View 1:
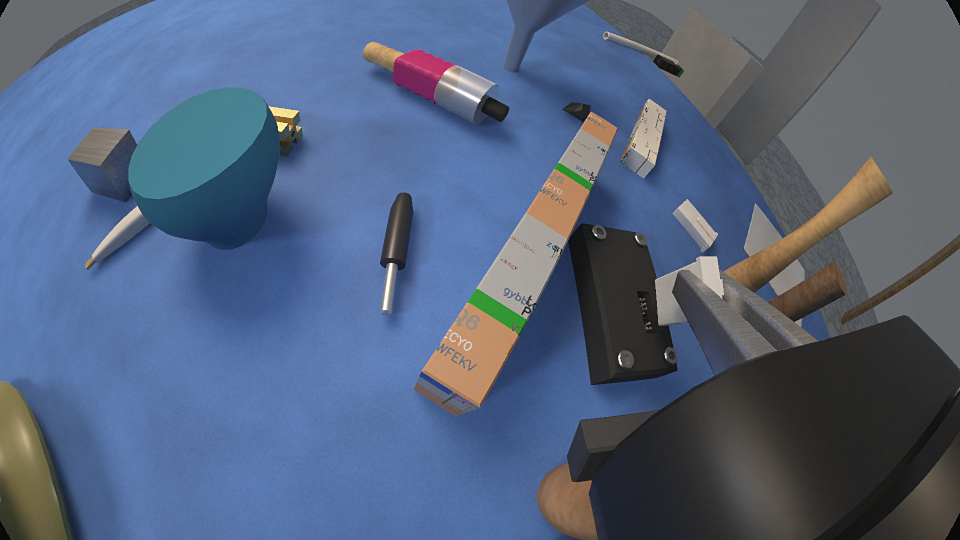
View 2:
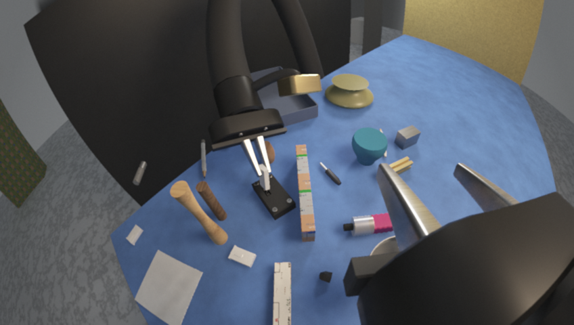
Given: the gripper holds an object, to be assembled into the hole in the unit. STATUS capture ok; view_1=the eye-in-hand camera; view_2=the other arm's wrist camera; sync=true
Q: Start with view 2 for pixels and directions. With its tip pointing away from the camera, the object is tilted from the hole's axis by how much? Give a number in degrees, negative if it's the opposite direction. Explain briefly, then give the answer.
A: If it were straight, the object would be seen about 37° from end-on
It's seen about 56° from end-on
Its rear end leans 56 - 37 = 19° further from the camera, so its tip points nearer to the camera
Answer: -19
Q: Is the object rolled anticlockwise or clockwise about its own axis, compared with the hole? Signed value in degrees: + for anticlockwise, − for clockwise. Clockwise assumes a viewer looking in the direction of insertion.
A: 0
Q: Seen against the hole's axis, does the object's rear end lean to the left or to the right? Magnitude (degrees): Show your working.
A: Tip at (264, 186)
20 mm back along its center line: (263, 173)
If it were straight, that would be at (262, 177)
The difference has a component of 2.5 px to the right
At about 0.79 px/mm, that's 2.5 / 0.79 = 3.2 mm
Its rear end leans asin(3.2 / 20) = 9° that way, so its tip points to the left
Answer: right, 9°
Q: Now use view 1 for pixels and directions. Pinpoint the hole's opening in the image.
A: (648, 311)
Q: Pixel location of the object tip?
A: (663, 302)
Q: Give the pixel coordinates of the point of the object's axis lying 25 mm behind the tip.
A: (704, 290)
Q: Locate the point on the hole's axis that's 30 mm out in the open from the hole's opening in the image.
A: (703, 276)
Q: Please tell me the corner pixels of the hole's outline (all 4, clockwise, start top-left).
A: (636, 290), (649, 291), (659, 333), (646, 333)
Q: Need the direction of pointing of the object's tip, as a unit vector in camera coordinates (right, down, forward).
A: [0.00, 0.23, 0.97]
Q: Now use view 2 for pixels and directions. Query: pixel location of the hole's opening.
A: (266, 190)
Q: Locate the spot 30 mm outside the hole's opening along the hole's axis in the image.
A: (262, 177)
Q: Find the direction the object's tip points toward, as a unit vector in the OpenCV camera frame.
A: [0.03, 0.89, 0.46]
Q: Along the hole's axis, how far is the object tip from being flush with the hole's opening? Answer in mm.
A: 9.4 mm
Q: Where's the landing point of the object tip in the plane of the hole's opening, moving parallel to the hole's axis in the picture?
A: (266, 190)
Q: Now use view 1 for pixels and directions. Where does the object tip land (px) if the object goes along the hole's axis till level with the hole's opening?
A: (648, 311)
